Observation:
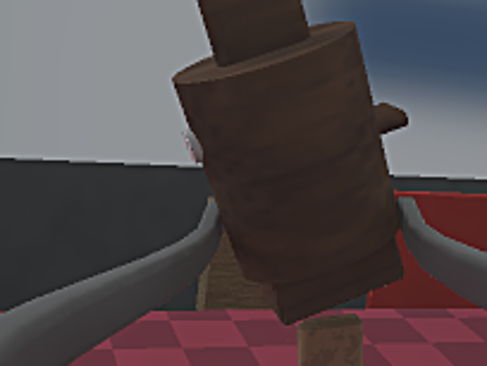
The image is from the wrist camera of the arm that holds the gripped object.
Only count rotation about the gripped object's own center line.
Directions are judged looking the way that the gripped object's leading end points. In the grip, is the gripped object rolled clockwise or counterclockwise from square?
Counterclockwise
